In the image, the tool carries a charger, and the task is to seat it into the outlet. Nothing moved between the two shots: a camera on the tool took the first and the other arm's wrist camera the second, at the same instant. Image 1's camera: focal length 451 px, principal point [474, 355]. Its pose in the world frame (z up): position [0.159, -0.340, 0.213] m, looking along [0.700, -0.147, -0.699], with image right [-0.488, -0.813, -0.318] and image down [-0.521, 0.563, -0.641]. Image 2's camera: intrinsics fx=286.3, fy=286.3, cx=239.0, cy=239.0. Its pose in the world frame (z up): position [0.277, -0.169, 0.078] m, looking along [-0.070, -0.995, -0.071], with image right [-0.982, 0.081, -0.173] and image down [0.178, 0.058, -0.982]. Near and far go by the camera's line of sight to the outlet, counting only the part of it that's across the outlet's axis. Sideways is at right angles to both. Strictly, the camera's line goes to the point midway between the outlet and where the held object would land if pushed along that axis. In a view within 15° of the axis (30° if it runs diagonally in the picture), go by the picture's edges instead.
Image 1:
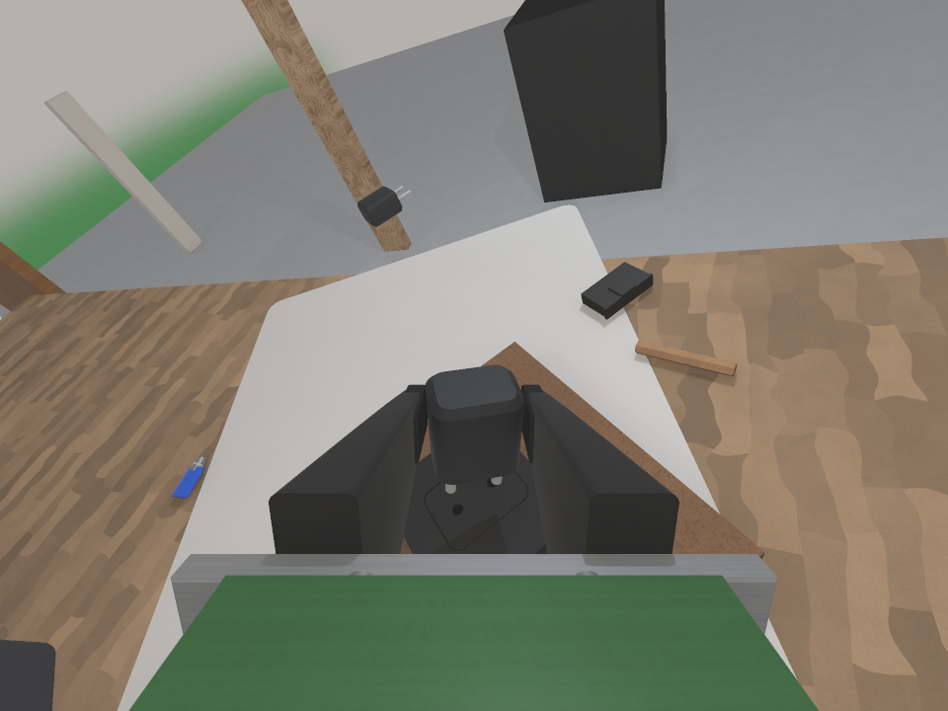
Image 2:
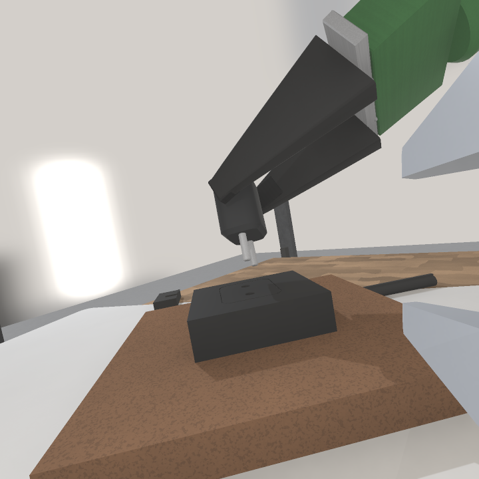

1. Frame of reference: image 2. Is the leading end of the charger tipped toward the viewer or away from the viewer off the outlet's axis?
toward

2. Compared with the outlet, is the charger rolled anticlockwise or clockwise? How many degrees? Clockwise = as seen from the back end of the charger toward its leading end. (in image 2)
18.3° clockwise

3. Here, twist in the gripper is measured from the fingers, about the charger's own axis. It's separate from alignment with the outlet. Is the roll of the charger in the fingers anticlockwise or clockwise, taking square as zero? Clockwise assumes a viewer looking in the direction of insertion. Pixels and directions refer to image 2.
anticlockwise

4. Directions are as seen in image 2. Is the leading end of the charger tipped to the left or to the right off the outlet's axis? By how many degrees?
1.5° right

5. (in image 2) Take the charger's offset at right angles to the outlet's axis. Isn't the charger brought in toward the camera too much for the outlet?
No

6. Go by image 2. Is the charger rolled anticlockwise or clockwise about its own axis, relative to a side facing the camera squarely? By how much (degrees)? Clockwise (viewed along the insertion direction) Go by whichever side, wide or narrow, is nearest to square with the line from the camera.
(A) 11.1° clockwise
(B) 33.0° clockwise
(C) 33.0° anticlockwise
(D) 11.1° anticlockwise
A

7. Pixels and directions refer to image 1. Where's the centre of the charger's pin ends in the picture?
[473, 485]

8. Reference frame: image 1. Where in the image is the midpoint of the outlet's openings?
[474, 495]

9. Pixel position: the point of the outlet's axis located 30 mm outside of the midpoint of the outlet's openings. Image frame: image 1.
[450, 462]

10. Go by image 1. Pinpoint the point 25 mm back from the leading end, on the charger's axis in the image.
[473, 443]

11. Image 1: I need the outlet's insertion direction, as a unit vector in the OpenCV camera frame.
[0.32, 0.64, 0.70]

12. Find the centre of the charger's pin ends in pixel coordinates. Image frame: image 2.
[251, 263]

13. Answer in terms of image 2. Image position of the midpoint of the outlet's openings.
[247, 289]

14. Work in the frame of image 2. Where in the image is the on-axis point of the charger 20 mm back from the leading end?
[244, 231]

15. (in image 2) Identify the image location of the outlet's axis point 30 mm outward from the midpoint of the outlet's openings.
[238, 239]

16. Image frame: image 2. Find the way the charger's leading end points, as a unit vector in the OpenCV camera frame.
[0.19, 0.94, -0.29]

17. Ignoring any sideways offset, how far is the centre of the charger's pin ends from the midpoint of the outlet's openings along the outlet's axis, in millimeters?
15 mm

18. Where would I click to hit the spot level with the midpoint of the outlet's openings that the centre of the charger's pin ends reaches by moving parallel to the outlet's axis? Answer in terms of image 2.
[255, 287]

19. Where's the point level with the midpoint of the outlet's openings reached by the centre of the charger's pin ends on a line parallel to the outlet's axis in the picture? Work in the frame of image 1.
[484, 500]

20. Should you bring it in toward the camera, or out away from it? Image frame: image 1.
Out away from it

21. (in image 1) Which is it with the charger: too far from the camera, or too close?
Too close to the camera, 5 mm.
